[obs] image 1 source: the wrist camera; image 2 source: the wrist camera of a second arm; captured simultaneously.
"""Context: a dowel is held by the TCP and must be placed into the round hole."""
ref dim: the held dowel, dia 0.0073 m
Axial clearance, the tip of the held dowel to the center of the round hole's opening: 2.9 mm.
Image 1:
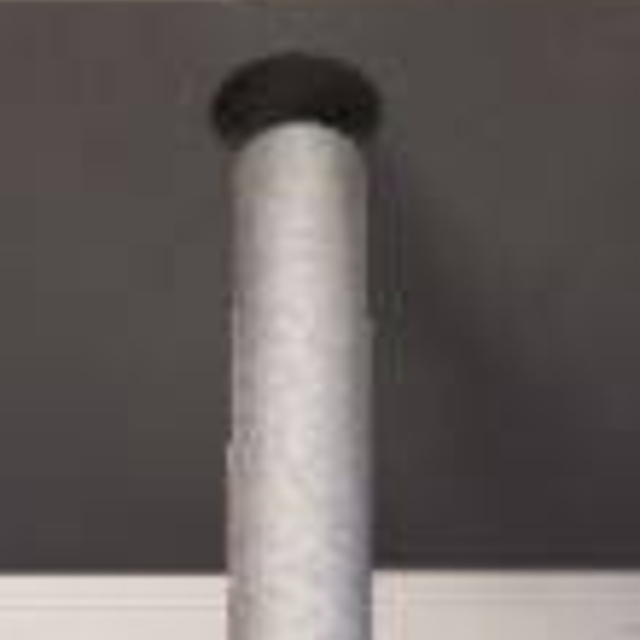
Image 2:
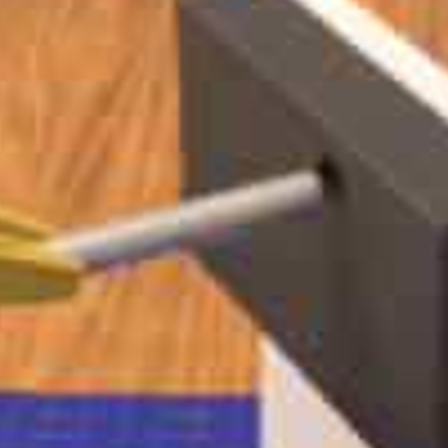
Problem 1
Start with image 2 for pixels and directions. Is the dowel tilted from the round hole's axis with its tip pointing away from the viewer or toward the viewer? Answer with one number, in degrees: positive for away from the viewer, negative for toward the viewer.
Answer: -0.2
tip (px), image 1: (301, 158)
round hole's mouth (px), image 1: (297, 117)
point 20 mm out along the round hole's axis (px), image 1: (297, 389)
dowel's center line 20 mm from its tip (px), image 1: (300, 437)
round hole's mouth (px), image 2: (330, 185)
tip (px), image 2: (315, 192)
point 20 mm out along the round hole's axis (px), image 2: (218, 214)
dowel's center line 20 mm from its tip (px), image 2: (202, 222)
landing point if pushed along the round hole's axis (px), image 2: (331, 187)
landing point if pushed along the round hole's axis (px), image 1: (301, 122)
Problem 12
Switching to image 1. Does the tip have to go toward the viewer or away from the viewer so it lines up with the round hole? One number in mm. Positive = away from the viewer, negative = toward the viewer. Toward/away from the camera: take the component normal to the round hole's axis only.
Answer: -0.4
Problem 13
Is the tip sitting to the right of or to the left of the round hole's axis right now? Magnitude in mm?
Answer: 0.2 mm right
